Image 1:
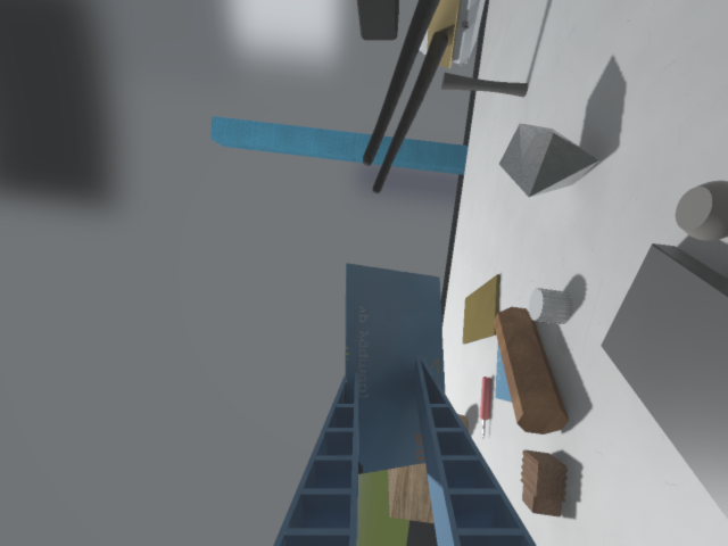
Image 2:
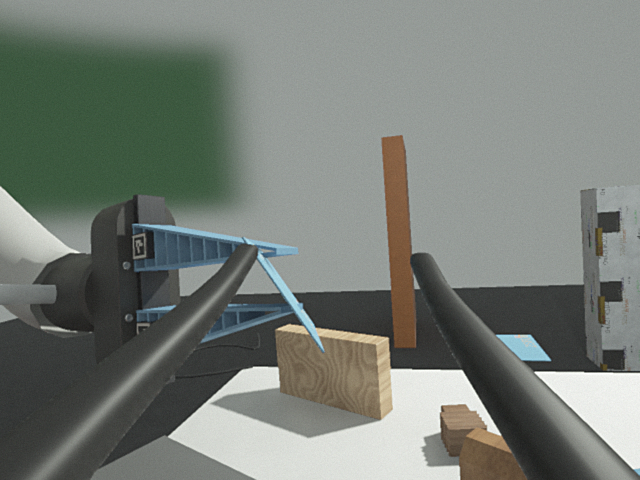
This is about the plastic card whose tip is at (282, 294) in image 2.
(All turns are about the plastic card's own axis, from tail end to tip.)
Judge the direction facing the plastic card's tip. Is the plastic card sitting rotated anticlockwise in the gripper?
Yes

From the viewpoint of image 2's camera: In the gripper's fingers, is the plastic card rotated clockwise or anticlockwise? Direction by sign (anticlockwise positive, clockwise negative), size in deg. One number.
31

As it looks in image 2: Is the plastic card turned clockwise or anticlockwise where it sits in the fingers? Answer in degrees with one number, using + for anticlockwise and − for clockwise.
31
